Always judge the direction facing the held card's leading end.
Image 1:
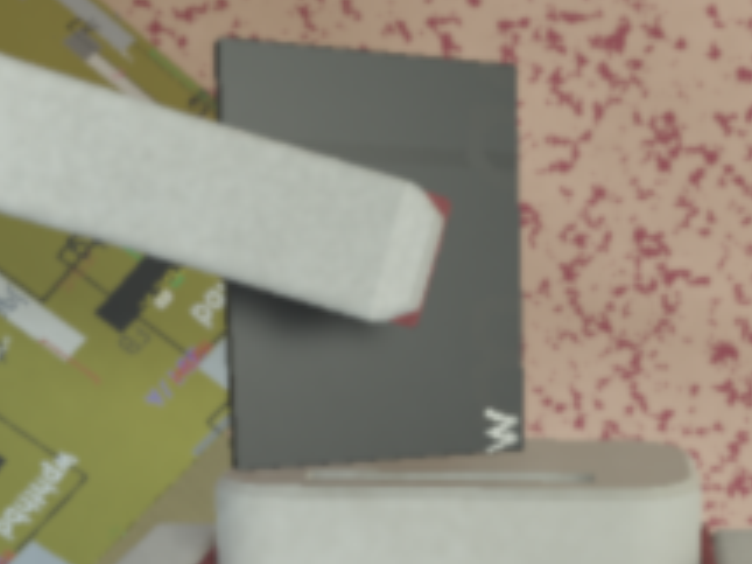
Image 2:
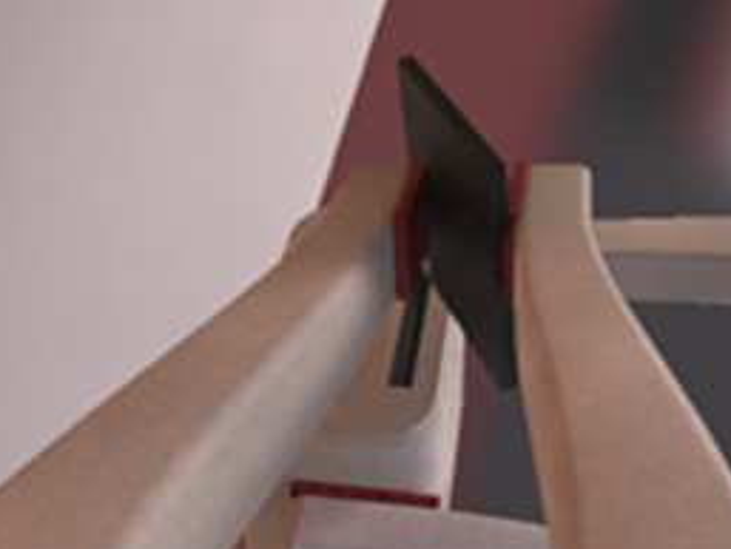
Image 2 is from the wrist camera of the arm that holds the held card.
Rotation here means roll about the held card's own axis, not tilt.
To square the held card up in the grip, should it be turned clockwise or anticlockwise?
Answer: Anticlockwise
